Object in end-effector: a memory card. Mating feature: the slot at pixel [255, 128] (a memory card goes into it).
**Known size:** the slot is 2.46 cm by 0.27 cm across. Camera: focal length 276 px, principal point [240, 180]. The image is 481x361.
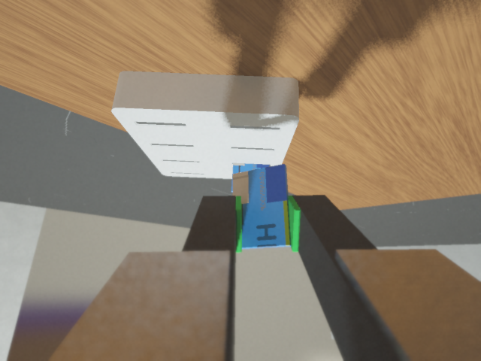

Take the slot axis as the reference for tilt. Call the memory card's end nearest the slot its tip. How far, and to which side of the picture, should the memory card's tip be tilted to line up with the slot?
3.2° to the right
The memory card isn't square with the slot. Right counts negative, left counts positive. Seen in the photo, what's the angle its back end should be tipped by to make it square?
3.2°
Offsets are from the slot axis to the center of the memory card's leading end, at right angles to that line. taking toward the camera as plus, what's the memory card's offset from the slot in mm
+12.6 mm
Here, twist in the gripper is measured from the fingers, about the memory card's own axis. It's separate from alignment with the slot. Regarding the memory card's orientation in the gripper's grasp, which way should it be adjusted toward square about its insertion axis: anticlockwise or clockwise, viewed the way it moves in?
Clockwise
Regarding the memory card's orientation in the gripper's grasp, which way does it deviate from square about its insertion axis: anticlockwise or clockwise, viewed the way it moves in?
Anticlockwise
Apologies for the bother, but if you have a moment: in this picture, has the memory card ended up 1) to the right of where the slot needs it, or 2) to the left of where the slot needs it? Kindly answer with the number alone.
1
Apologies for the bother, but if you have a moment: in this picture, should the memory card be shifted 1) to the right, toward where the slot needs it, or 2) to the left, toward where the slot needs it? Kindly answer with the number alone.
2
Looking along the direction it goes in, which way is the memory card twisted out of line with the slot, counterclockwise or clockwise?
It's twisted 29.1° counterclockwise out of line.
